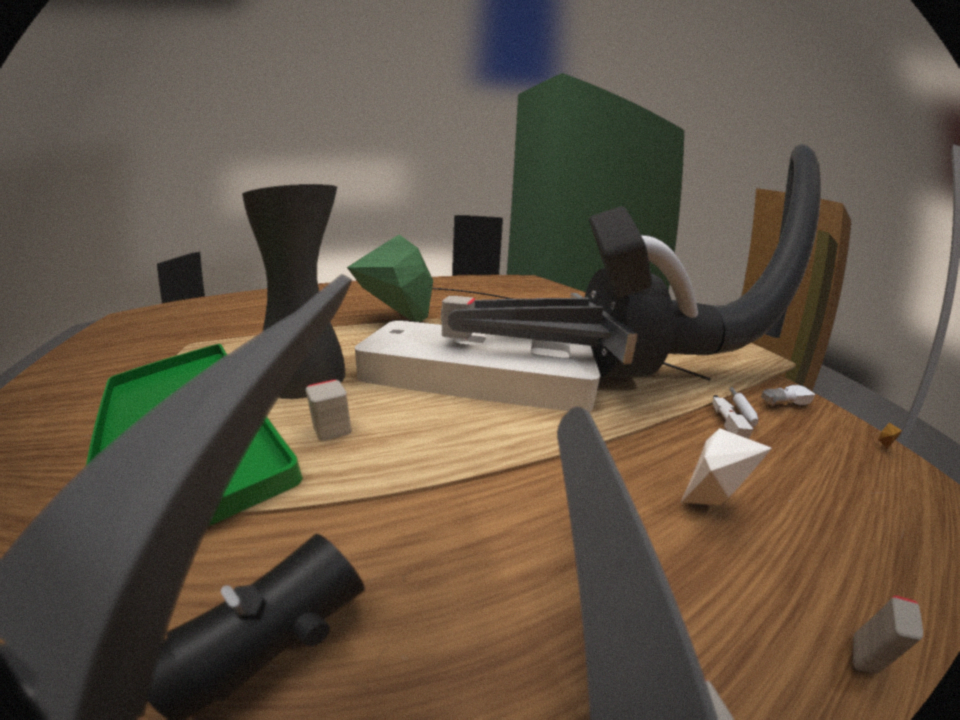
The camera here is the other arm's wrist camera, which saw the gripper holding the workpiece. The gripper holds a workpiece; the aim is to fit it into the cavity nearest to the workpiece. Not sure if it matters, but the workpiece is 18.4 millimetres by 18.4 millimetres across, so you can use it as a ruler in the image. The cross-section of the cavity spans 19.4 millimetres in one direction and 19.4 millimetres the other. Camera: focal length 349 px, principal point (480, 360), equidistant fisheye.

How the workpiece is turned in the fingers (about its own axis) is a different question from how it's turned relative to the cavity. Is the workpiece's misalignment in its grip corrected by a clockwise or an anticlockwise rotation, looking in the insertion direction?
Anticlockwise
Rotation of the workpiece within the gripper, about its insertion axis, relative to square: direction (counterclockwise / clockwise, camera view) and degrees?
clockwise, 15°
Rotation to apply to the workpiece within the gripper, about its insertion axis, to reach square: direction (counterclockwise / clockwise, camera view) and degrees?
counterclockwise, 15°
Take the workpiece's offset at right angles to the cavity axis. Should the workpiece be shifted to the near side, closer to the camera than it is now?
No
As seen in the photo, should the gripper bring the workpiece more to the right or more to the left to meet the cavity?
It should bring it more to the right.
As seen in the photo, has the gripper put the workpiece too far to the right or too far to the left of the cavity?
It has put it too far to the left.
